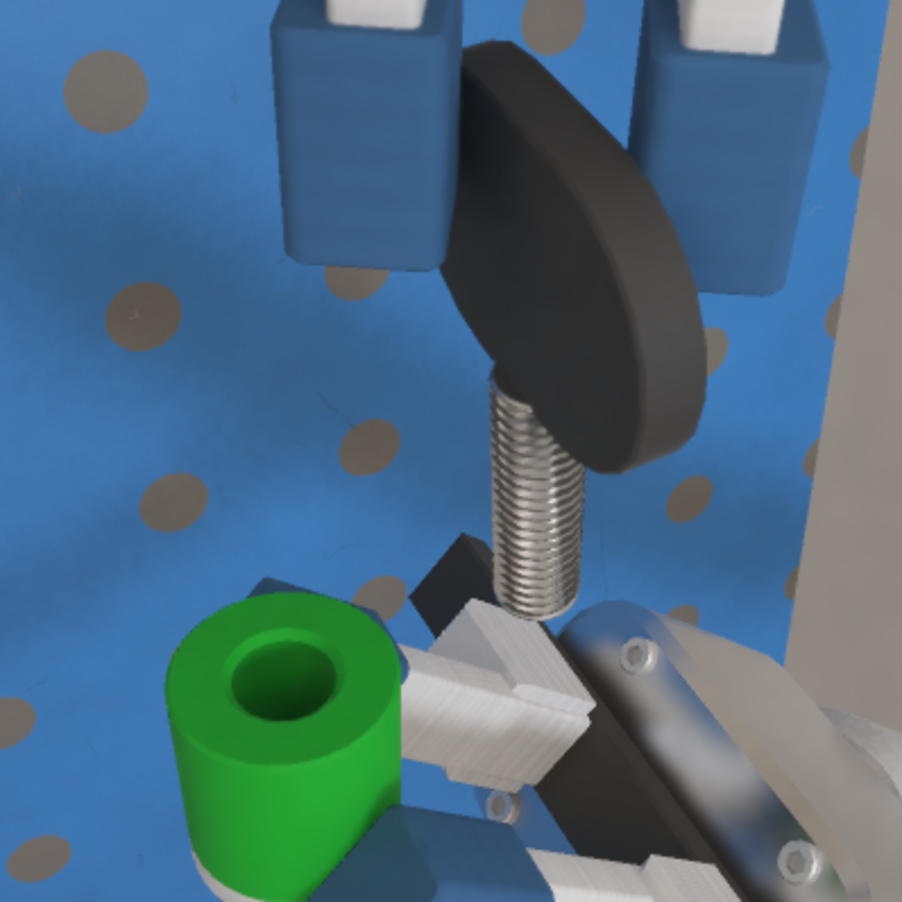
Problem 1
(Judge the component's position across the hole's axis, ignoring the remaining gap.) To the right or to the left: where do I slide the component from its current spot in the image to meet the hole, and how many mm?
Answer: To the left, 22 mm
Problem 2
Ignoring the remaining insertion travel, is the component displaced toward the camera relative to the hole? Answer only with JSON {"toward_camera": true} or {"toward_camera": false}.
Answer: {"toward_camera": false}
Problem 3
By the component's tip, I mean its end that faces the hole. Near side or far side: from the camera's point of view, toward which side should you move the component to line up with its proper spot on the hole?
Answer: Near side
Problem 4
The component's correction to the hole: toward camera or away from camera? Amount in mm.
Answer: Toward camera, 8 mm.
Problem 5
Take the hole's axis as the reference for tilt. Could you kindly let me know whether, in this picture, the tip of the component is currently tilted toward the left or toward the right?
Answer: The tip is tilted toward the right.
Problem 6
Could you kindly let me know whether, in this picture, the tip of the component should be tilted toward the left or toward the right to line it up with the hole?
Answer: The tip should be tilted toward the left.
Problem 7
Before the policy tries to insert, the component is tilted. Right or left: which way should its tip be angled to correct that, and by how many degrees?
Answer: Left, 3 degrees
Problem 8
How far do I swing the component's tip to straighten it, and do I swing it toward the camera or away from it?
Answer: 6°, toward the camera
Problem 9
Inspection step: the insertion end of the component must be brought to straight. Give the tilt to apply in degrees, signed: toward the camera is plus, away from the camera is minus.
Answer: 6°
